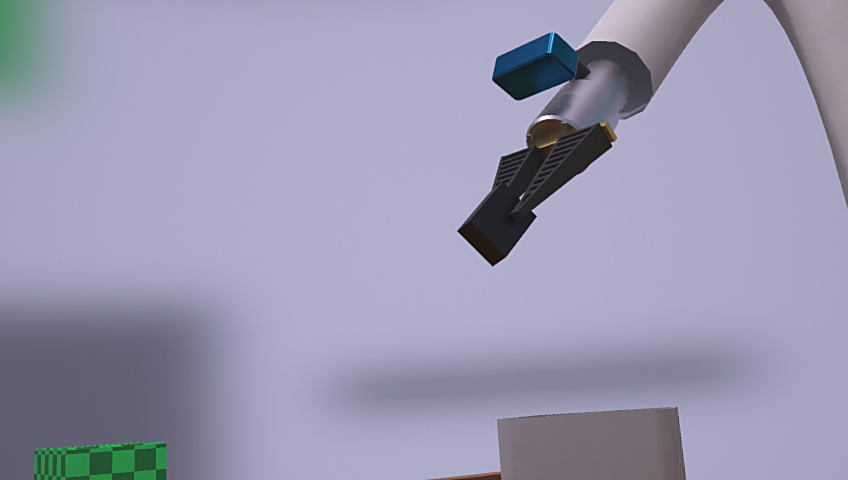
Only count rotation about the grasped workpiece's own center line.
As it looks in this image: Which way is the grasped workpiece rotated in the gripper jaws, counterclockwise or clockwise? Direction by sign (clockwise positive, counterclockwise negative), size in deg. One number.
-17
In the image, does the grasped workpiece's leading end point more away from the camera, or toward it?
Toward
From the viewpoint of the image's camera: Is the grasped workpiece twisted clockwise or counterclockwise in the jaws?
Counterclockwise
